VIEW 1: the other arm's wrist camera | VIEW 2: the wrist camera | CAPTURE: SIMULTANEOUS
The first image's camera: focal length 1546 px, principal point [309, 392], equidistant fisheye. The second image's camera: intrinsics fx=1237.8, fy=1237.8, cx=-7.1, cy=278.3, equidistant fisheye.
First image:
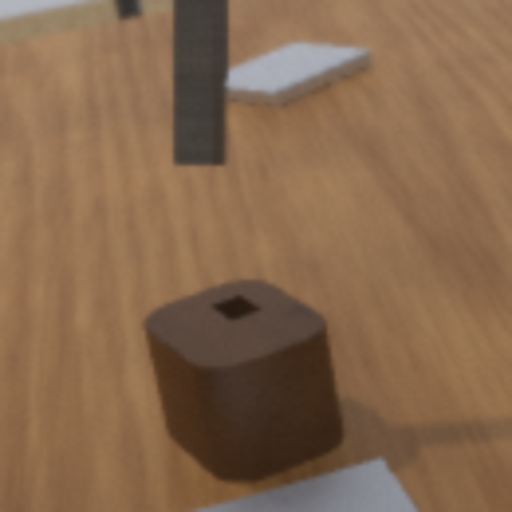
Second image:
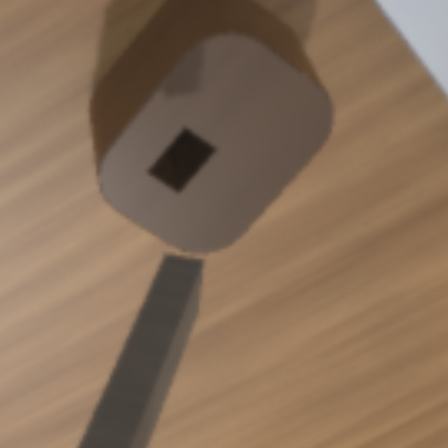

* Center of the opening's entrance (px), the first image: [236, 307]
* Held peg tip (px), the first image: [200, 164]
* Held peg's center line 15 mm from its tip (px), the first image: [200, 74]
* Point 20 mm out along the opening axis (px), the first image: [215, 199]
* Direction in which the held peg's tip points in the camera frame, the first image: [-0.01, 0.98, 0.19]
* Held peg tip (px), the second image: [182, 281]
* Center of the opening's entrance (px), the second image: [181, 160]
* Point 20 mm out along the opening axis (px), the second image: [201, 236]
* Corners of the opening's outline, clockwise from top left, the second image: [184, 126], [217, 149], [179, 193], [146, 172]
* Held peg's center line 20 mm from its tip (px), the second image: [144, 375]
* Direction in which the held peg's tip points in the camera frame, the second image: [0.33, -0.51, 0.79]
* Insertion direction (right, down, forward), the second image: [0.01, -0.55, 0.84]
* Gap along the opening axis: 25.0 mm
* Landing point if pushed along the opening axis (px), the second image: [161, 182]
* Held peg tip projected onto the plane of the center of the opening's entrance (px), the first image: [226, 300]
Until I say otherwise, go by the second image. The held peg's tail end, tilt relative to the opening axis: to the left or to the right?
Left
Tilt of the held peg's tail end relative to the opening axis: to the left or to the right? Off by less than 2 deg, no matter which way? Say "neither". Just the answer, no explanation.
Left
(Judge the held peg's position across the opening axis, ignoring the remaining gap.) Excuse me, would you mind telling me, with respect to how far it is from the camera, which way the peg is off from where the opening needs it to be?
Too far from the camera
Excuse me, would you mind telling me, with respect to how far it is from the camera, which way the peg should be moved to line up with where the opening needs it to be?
Nearer the camera
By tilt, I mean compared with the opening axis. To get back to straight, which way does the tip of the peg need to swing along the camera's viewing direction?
Toward the camera
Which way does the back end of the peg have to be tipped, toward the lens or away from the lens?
Away from the lens
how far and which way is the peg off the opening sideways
3.5 mm left
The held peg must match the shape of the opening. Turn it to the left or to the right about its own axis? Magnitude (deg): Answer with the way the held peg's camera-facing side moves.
35 deg right
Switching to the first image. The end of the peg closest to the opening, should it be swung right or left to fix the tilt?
It should be swung right.
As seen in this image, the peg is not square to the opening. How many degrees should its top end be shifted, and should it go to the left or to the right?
11 degrees, to the left
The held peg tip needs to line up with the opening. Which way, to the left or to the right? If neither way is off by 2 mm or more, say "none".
none
